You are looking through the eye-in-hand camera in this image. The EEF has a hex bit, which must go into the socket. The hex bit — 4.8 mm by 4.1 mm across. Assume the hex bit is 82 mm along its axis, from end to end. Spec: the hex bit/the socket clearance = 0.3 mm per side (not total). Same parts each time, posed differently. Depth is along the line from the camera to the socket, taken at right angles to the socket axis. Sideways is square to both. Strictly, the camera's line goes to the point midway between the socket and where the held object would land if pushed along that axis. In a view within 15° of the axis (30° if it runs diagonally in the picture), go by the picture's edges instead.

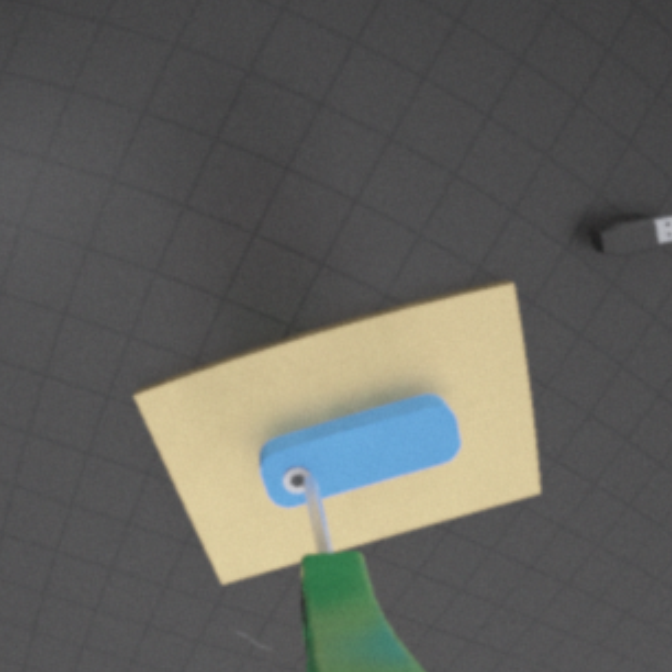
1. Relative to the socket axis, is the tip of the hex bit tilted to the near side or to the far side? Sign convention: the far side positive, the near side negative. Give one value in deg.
0
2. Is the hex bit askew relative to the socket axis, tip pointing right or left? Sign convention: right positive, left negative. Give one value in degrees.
0
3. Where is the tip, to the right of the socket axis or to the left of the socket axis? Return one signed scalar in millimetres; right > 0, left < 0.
3.8
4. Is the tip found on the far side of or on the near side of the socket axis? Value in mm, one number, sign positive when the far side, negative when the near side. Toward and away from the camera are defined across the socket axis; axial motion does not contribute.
-0.3

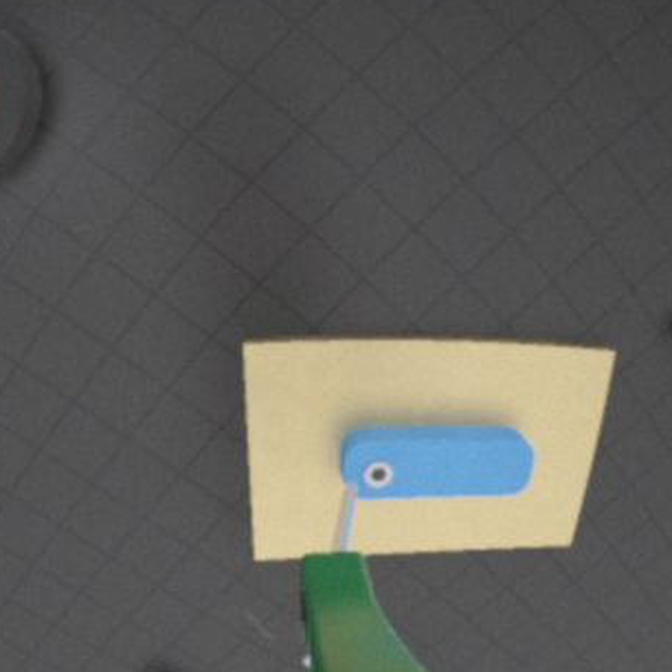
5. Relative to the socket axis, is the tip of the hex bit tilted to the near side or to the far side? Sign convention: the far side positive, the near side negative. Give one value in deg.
6
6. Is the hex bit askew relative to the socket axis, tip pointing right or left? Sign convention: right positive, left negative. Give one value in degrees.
13
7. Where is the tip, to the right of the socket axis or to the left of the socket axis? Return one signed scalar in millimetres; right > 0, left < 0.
-9.6

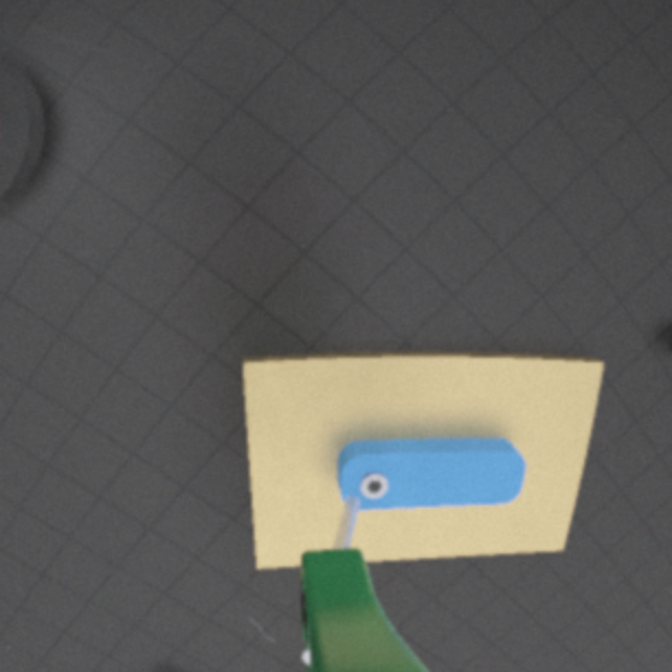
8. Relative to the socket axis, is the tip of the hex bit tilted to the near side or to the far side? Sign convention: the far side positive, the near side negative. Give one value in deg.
11
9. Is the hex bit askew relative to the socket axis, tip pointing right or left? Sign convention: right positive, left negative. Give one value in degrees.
13
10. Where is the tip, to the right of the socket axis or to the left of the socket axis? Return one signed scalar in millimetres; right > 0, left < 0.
-8.3

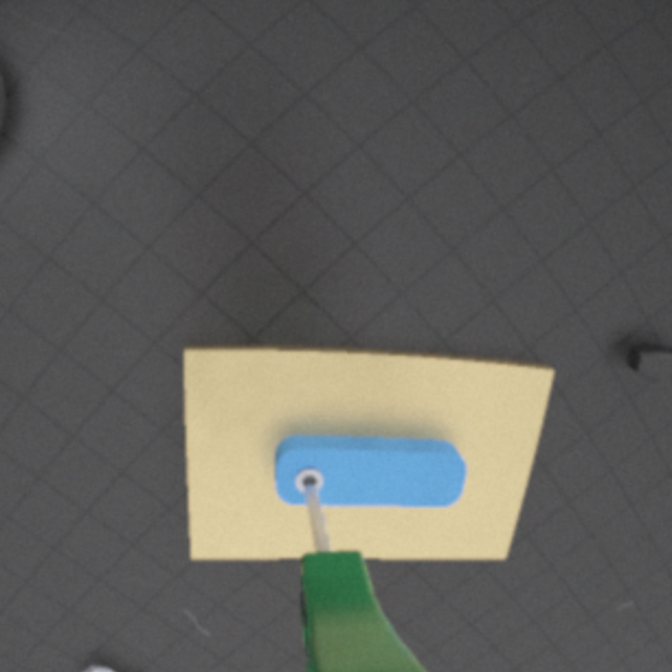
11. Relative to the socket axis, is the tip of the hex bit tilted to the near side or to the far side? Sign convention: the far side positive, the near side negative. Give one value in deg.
3
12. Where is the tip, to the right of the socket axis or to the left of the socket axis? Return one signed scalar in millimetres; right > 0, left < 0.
-0.2
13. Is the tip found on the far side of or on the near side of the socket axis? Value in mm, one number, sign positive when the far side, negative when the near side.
-1.3

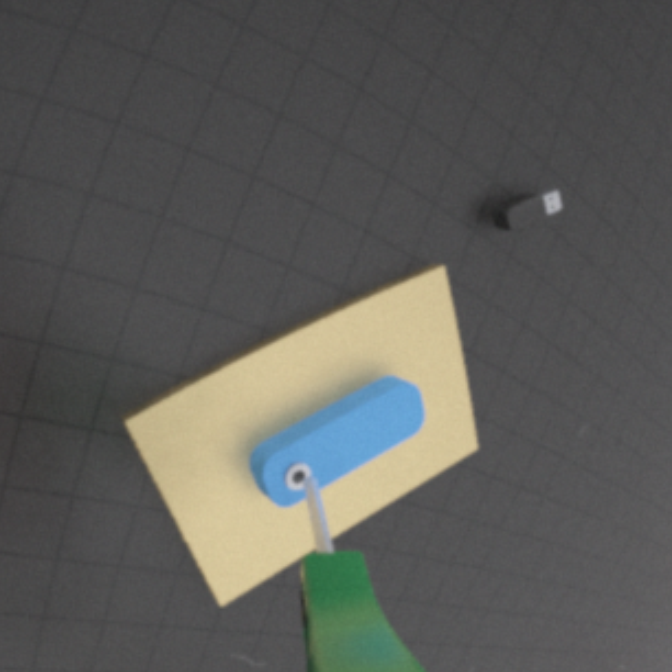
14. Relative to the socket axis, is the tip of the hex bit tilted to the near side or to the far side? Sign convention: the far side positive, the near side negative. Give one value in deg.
15
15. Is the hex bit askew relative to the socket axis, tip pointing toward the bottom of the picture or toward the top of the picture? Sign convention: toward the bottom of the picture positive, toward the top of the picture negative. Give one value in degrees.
-19
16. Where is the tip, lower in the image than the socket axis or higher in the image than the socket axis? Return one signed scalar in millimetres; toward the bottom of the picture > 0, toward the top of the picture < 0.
-1.0
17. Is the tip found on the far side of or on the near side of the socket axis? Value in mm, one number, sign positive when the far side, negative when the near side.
-1.3

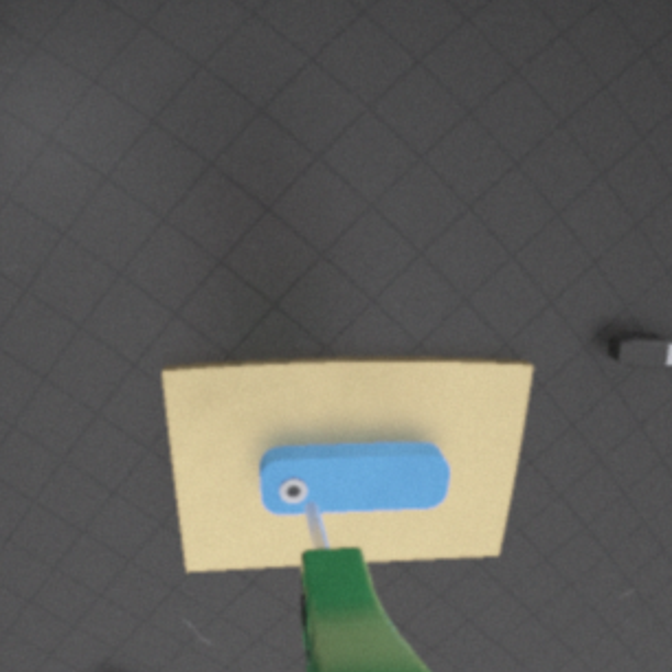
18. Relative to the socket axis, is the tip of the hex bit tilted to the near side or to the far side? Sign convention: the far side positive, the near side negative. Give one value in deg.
8
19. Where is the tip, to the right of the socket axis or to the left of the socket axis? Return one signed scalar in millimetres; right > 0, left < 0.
4.9

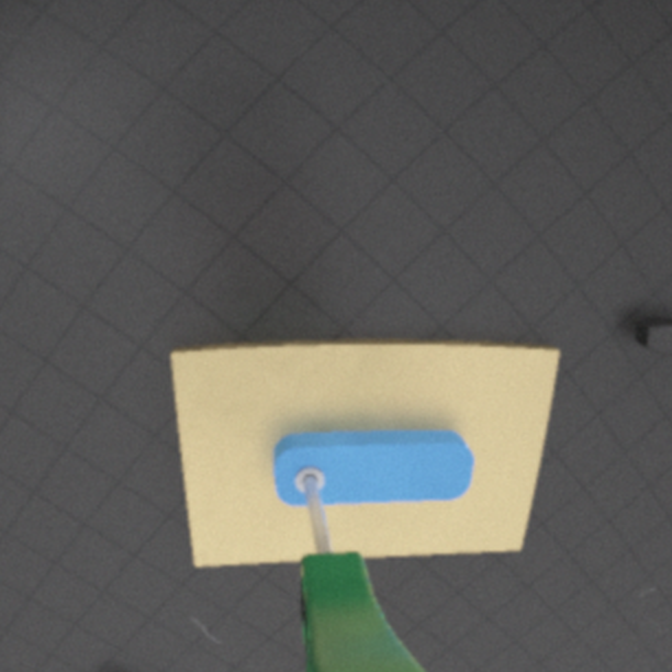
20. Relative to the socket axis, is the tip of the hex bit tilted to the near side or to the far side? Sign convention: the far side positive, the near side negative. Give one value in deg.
0
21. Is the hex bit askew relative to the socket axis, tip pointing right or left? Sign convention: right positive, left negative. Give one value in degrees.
0
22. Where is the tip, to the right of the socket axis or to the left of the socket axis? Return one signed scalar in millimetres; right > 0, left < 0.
0.0
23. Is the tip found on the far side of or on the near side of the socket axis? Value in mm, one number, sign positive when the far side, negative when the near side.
0.0

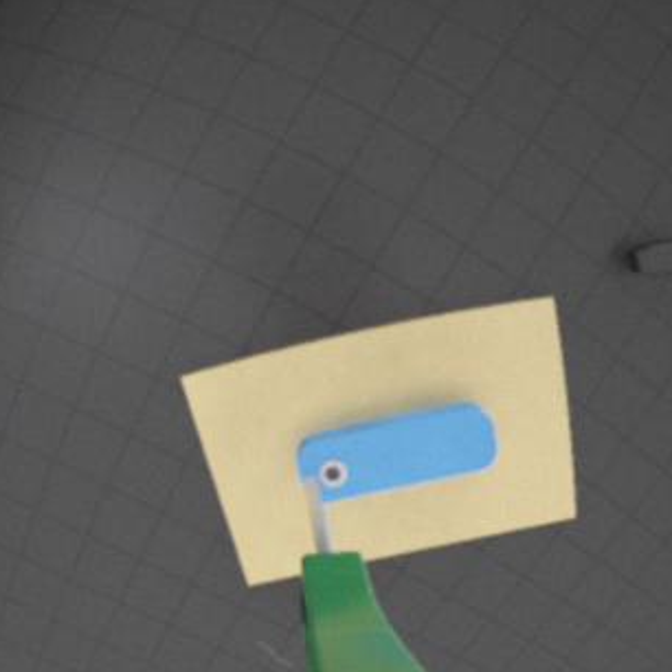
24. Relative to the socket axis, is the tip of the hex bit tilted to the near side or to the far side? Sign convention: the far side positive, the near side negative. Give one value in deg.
-9
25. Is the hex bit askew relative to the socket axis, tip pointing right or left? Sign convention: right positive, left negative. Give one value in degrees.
-5
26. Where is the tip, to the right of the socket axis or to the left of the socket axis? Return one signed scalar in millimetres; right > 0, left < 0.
-7.6
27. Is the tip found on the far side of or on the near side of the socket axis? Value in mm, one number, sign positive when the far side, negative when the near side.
0.6
